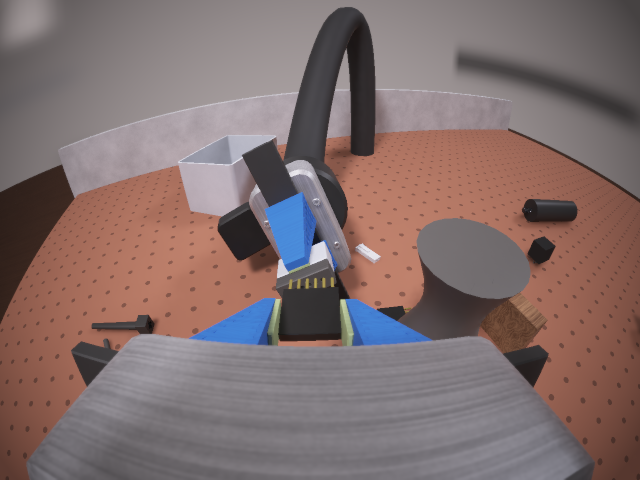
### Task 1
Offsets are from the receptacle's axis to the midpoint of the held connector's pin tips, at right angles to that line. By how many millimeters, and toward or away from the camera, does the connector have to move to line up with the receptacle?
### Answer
12 mm away from the camera.
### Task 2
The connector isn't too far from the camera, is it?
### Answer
No, it isn't.
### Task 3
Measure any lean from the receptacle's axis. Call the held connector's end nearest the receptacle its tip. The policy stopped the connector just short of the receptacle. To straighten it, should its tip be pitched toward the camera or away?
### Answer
Its tip should be pitched away from the camera.
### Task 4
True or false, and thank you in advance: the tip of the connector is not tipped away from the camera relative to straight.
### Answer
True
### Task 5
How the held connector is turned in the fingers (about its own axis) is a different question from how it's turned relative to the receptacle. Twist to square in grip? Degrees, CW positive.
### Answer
+5.4°
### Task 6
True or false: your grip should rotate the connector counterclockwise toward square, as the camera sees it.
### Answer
False
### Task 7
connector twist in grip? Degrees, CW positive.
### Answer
-5.4°
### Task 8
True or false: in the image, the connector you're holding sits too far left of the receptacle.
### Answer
False
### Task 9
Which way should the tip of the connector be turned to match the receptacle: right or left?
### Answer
Left
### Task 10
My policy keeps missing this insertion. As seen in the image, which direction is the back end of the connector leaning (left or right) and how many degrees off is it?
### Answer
Left, 4.0 degrees
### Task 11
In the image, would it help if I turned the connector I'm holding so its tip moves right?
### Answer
No
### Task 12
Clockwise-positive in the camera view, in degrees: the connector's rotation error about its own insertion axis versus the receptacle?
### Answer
19.7°
